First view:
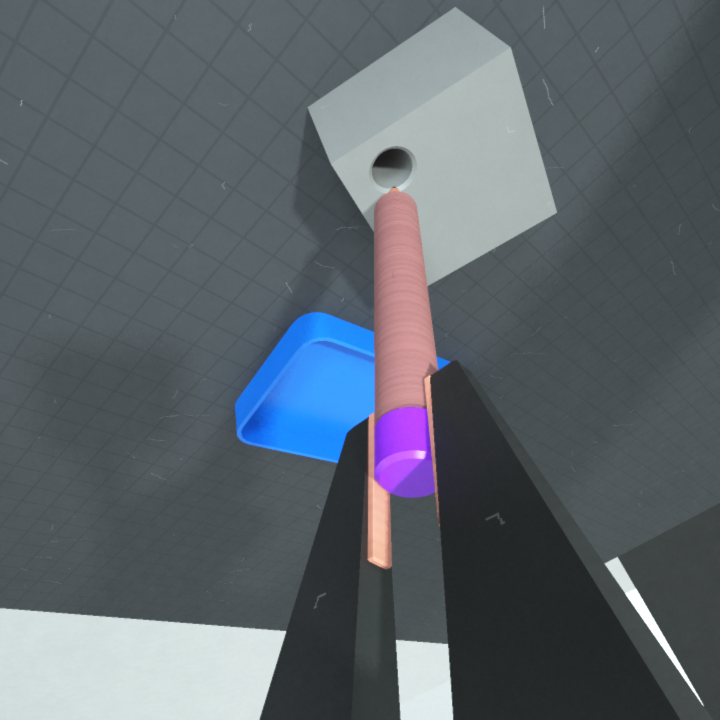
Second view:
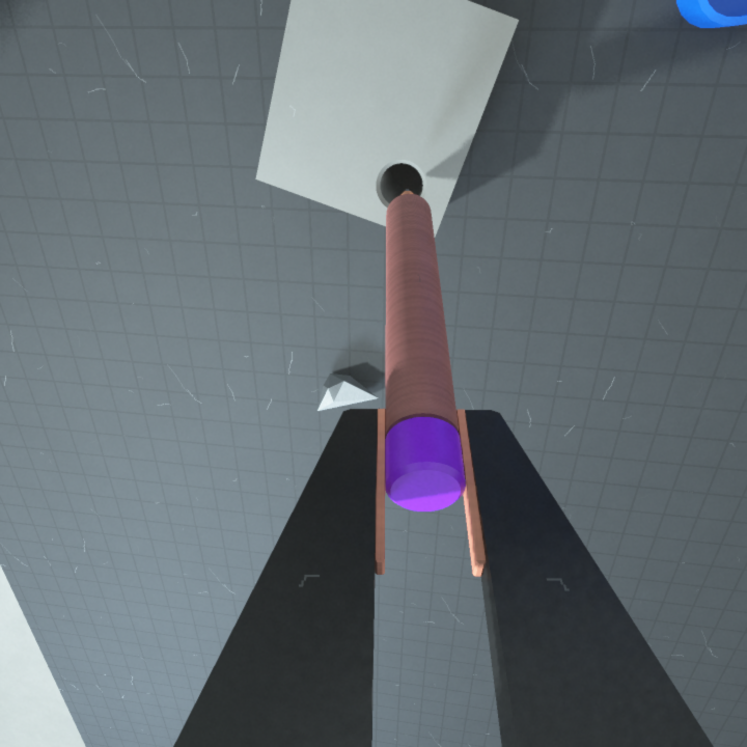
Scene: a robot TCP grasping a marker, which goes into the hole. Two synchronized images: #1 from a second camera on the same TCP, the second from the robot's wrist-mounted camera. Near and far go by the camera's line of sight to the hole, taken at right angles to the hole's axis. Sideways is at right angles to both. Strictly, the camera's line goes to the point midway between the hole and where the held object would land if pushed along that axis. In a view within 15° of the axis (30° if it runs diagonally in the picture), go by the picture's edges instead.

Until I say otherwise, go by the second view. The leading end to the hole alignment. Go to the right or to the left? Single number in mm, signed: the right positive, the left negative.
-3.0

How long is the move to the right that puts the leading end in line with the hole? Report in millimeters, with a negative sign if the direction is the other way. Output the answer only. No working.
-3.0

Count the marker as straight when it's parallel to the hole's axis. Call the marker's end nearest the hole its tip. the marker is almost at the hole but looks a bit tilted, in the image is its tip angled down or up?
its tip is angled up.

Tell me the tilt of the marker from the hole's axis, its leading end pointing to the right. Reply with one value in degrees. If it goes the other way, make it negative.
-7

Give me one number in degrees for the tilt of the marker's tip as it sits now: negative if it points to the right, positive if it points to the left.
+7°
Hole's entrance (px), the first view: (393, 170)
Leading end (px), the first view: (394, 188)
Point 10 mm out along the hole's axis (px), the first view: (400, 183)
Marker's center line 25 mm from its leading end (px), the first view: (396, 221)
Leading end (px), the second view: (407, 191)
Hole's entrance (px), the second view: (401, 186)
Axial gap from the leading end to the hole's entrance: 8.6 mm
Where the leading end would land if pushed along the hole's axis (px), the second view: (409, 186)
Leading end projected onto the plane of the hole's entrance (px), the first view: (388, 177)

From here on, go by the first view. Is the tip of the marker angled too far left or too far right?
Too far right

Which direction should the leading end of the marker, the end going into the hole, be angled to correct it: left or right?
left

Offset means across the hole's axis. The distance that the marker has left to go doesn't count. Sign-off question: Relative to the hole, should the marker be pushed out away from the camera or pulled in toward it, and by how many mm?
In toward the camera, 1.1 mm

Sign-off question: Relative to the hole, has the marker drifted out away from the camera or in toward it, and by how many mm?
Out away from the camera, 1.1 mm
